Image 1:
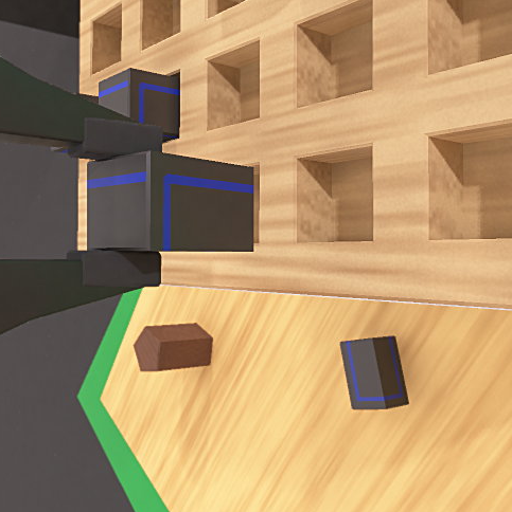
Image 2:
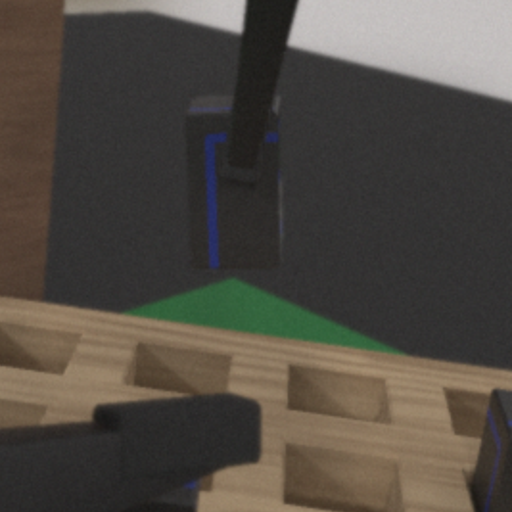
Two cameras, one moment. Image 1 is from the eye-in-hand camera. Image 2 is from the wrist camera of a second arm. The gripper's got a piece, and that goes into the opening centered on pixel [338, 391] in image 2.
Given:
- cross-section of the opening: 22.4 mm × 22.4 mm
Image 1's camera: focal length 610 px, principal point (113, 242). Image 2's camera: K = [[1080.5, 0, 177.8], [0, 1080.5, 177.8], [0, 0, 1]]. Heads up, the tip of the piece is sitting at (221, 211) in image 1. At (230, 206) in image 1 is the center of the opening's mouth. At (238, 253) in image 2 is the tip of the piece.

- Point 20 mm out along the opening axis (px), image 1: (177, 202)
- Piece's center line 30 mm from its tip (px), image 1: (129, 204)
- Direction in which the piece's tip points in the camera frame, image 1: [0.75, 0.02, 0.66]
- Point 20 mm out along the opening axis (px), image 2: (351, 309)
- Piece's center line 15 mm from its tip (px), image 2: (236, 189)
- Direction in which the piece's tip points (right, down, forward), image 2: [0.04, 0.96, 0.27]
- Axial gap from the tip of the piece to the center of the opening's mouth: 27 mm
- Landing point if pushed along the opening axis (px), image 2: (223, 365)
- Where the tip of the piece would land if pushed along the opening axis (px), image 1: (299, 216)
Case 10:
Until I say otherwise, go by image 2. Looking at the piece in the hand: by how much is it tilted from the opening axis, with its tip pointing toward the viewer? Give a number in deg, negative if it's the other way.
0
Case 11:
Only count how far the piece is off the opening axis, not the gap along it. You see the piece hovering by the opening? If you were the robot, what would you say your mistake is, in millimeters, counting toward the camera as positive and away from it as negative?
-3 mm
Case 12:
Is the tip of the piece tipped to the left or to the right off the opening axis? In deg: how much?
Right, 9 degrees
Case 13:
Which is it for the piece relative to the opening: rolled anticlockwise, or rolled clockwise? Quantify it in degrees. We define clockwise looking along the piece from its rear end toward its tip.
0 degrees
